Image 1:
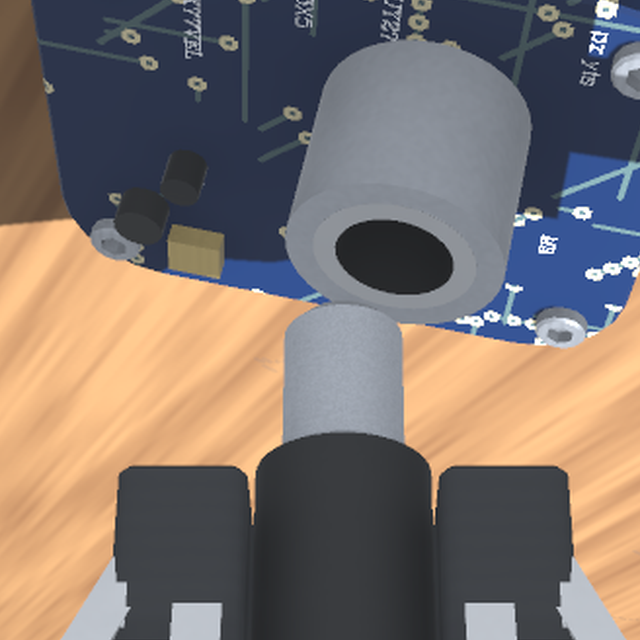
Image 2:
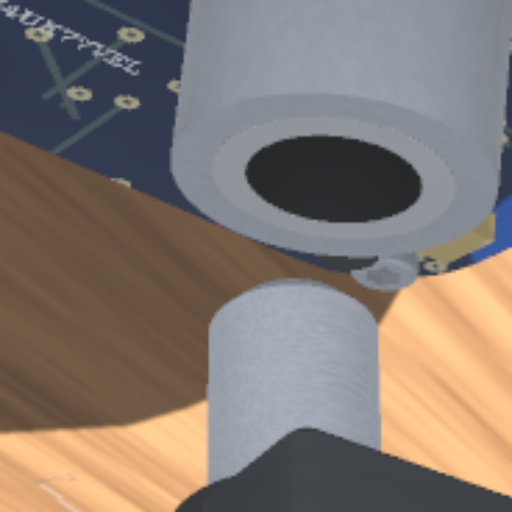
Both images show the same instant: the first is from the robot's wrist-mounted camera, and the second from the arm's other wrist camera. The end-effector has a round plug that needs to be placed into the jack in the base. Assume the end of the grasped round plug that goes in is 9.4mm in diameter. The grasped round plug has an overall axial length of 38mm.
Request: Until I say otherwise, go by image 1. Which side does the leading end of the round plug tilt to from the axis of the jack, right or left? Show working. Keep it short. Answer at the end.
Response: Leading end at (343,324)
20 mm back along its center line: (343,547)
If it were straight, that would be at (291,543)
The difference has a component of 51.8 px right
At about 13.44 px/mm, that's 51.8 / 13.44 = 3.9 mm
Its tail end leans asin(3.9 / 20) = 11° that way, so its leading end points left
So: left
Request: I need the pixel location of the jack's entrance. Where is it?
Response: (394,258)
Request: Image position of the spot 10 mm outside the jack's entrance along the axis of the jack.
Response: (371,358)
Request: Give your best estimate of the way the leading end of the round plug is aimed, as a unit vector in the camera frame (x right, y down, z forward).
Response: [0.00, -0.89, 0.45]
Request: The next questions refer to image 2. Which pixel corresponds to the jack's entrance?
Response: (333,180)
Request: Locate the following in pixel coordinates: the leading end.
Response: (293,313)
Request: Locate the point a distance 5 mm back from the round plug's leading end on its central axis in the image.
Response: (293,389)
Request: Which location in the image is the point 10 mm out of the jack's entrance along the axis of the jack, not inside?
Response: (315,344)
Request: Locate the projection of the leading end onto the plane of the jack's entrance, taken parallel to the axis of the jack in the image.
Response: (306,198)
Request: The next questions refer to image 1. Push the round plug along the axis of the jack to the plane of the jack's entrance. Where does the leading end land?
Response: (360,252)
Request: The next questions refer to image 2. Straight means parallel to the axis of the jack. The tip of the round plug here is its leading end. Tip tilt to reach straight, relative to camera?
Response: 10° toward the camera.
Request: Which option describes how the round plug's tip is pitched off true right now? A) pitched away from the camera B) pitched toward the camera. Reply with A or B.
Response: A
